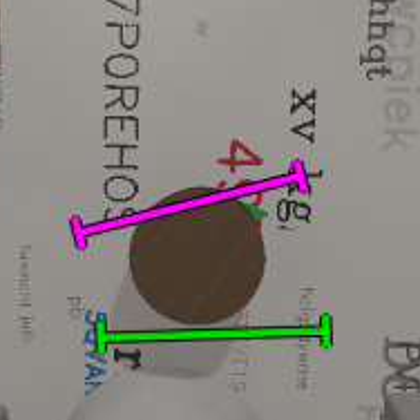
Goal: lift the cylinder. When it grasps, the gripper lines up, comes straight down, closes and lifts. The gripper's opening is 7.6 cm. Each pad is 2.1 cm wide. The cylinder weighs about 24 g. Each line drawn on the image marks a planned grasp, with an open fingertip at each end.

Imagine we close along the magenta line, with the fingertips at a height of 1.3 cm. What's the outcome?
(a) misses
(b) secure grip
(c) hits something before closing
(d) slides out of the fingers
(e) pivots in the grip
b
